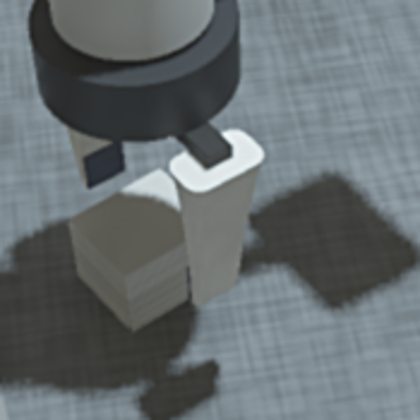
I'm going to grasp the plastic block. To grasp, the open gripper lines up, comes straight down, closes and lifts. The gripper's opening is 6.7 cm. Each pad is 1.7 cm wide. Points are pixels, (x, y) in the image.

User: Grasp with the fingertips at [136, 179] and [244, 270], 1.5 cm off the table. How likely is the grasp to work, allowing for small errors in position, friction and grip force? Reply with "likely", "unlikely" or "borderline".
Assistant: likely
